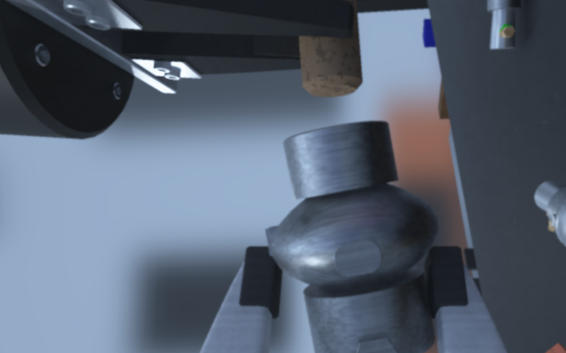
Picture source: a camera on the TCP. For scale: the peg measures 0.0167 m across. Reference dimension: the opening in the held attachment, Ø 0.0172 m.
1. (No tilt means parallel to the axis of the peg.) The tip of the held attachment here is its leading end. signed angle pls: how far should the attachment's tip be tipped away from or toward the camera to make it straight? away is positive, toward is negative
+2.0°

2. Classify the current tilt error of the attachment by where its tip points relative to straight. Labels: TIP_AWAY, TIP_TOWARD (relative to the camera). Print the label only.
TIP_TOWARD

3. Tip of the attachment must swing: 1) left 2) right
2

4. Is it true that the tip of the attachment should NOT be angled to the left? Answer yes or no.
yes

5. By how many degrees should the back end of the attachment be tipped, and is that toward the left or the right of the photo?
6.2°, toward the left.

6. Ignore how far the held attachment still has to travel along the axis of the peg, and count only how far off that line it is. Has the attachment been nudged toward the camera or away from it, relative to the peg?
Toward it

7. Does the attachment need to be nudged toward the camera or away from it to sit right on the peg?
Away from it
